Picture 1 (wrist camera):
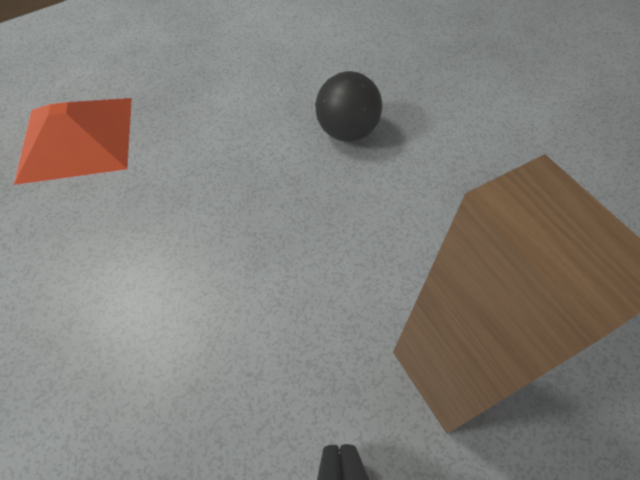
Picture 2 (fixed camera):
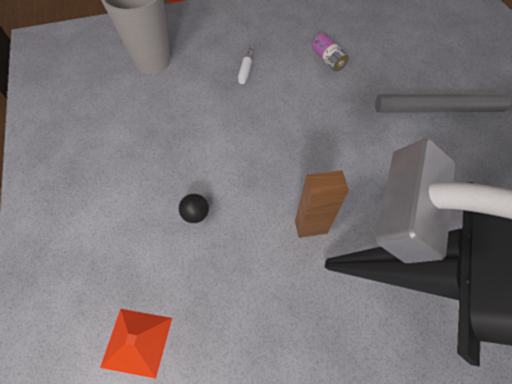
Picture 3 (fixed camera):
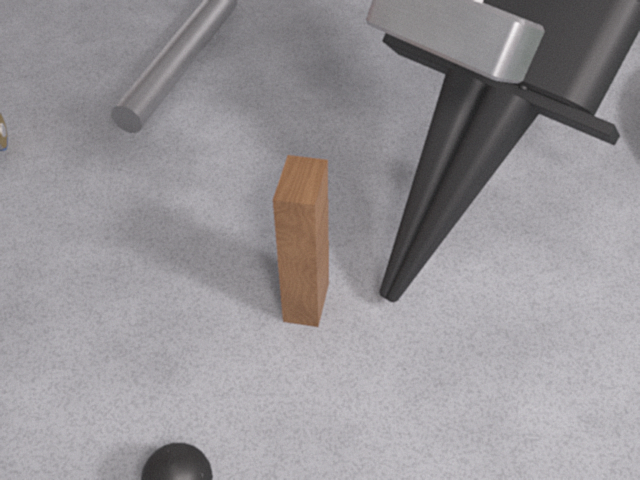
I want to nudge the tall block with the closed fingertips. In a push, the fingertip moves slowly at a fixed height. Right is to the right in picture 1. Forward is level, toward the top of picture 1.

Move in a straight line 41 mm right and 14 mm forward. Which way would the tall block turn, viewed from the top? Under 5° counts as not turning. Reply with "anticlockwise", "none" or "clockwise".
anticlockwise
